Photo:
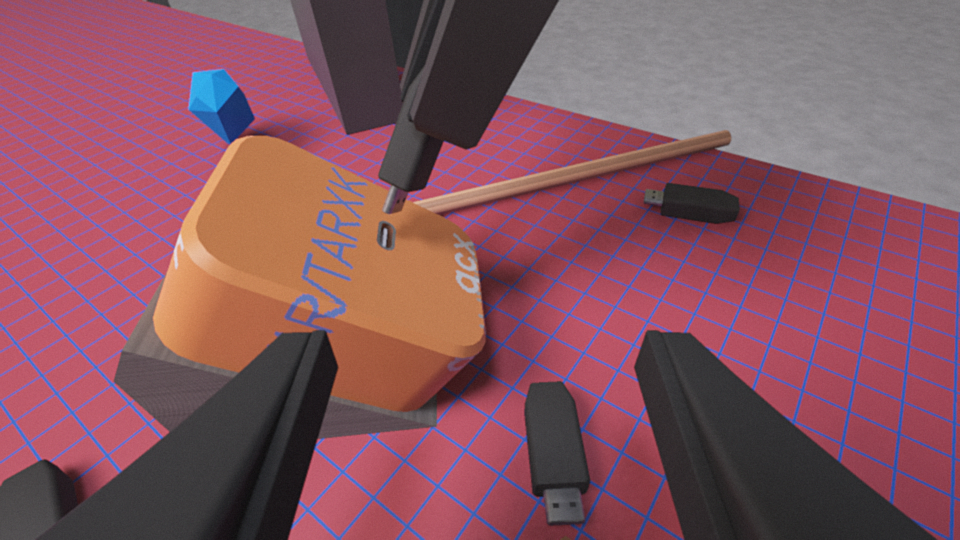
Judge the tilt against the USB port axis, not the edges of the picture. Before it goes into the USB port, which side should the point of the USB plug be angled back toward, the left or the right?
It should be angled back toward the left.
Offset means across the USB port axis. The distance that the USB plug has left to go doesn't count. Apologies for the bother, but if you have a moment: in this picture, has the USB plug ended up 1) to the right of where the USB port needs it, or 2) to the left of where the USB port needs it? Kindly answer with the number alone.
2
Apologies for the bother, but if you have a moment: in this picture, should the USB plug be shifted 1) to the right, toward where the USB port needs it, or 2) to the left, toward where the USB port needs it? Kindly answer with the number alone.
1
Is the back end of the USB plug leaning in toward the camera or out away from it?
away
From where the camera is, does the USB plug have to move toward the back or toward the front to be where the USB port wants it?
front
